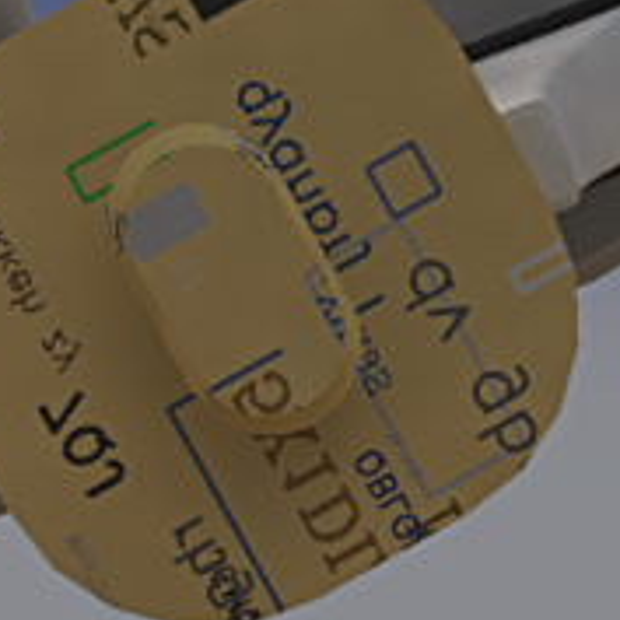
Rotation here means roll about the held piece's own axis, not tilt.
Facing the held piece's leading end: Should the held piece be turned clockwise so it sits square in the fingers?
yes
